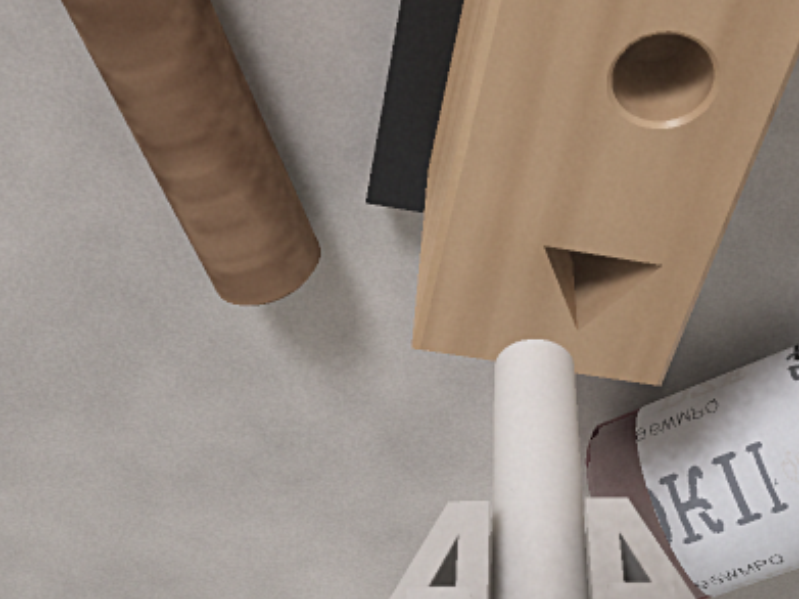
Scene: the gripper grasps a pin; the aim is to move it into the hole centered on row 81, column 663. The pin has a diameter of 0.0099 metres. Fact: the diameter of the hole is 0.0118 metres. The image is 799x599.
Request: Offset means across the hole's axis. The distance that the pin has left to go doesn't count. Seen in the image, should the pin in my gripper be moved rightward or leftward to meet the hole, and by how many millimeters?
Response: Rightward, 18.6 mm

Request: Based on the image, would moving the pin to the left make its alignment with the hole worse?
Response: Yes

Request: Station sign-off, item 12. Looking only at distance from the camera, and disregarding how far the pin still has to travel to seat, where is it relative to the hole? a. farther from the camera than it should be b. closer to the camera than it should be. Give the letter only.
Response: a

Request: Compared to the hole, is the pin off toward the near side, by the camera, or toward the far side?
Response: Toward the far side, 32.9 mm.
